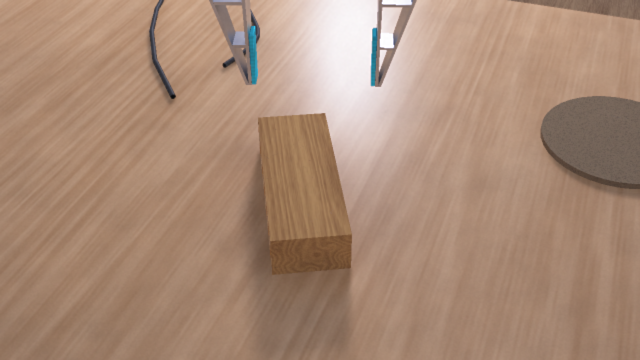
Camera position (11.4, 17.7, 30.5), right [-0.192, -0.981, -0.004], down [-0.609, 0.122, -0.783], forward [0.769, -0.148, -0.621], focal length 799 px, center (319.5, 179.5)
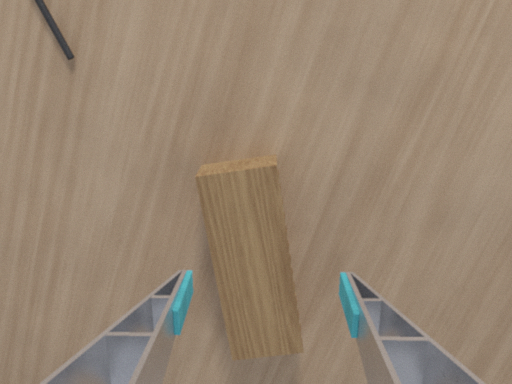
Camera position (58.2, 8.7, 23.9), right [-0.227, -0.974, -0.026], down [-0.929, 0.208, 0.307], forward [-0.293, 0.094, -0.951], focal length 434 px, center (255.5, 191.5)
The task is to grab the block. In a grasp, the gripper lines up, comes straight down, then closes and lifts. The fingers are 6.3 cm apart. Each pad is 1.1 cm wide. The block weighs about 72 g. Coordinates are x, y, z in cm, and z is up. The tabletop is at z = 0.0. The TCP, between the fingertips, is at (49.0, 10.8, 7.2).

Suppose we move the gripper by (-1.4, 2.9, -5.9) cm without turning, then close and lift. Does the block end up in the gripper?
No

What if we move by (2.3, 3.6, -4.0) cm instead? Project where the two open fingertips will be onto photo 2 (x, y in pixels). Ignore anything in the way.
(126, 215) and (248, 217)

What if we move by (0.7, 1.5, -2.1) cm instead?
(166, 252) and (298, 253)

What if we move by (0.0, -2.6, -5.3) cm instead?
(254, 223) and (371, 224)

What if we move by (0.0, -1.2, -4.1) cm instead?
(227, 237) and (349, 239)

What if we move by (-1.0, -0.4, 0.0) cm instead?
(208, 298) and (352, 300)

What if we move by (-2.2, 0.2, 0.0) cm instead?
(202, 325) and (343, 327)
